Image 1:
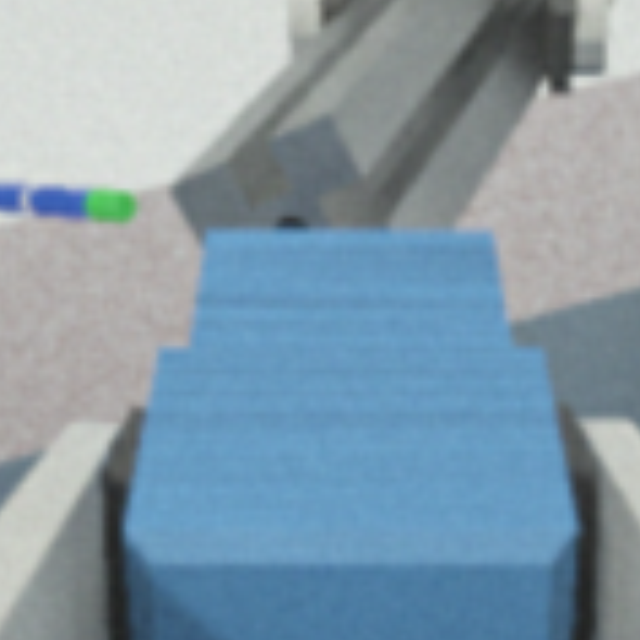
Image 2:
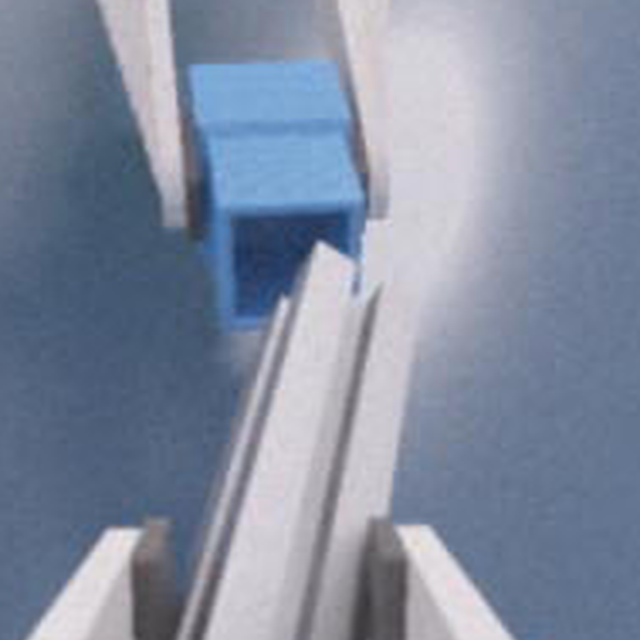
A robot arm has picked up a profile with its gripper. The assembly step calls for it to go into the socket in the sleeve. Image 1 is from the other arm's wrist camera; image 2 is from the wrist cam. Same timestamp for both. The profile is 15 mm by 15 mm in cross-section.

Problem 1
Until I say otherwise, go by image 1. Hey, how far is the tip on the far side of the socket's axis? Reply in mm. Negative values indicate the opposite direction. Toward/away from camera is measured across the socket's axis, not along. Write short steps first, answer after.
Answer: Image 1: tip at [292, 236], socket at [350, 357]
Image 2: tip at [340, 314], socket at [291, 268]
Let g be the gap along the axis, d the offset away from image 1's camera, and s the offset to the right in image 1
s ≈ -4.5 mm
In image 1 it looks 9.4 mm out along the axis: 0.43 g - 0.9 d - 0.03 s = 9.4
In image 2 it looks 7.0 mm out along the axis: 0.51 g + 0.85 d - 0.14 s = 7.0
Solving: g = 16.5 mm, d = -2.4 mm
=> -2.4
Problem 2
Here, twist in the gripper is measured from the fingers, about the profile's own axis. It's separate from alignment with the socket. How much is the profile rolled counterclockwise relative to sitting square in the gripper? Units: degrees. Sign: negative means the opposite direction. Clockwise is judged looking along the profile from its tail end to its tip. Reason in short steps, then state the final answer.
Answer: Across its tip, its midline runs from [245, 151] to [337, 319]
Square in the fingers, that would run from [290, 143] to [294, 325]
So it's rolled about 29° clockwise
=> -29
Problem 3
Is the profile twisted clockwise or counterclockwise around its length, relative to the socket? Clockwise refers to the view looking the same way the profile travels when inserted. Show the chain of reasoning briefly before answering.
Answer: Across its tip, its midline runs from [245, 151] to [337, 319]
Matched to the socket, that would run from [290, 143] to [294, 325]
So it's rolled about 29° clockwise
=> clockwise
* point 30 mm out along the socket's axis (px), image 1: [349, 203]
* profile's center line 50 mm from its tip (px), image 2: [277, 576]
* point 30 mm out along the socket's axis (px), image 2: [319, 393]
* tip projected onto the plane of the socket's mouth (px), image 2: [323, 250]
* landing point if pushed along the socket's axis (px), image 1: [287, 325]
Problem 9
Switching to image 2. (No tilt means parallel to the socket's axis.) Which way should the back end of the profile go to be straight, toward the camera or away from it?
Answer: Away from the camera, by 3°.
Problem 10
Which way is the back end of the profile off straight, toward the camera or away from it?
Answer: Toward the camera, by 3°.
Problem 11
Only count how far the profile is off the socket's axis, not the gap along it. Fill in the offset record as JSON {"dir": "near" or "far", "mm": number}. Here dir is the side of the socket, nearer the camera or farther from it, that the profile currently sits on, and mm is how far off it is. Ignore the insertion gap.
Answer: {"dir": "near", "mm": 1.5}
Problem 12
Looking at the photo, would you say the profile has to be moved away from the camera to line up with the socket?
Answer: Yes
